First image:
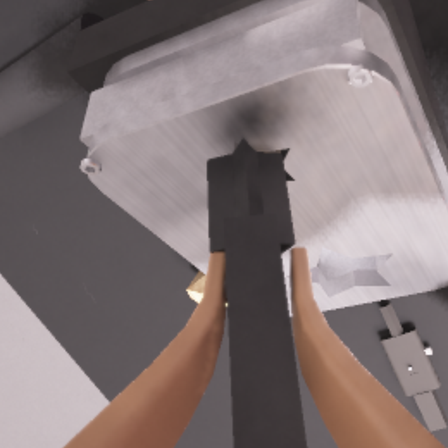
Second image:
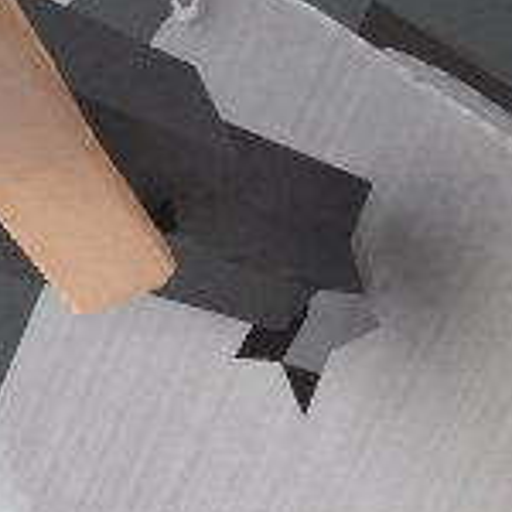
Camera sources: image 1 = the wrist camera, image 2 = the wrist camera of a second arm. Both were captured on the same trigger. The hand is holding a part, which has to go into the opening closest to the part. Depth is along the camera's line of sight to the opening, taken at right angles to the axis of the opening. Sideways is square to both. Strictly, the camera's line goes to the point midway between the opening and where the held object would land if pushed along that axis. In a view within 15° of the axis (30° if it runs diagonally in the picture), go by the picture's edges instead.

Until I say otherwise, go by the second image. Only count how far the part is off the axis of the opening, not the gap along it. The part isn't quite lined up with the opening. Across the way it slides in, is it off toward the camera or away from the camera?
toward

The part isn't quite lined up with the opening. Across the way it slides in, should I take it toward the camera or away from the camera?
away

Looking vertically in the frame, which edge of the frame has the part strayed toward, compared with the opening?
The top edge

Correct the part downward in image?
Yes

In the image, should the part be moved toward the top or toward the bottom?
Bottom

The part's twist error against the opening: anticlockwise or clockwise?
The twist error is clockwise.

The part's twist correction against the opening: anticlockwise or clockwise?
The twist correction is anticlockwise.

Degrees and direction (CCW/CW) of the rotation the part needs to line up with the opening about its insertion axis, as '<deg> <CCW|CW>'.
25 CCW

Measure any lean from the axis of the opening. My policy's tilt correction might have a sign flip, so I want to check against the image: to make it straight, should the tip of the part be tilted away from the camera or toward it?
The tip should be tilted toward the camera.
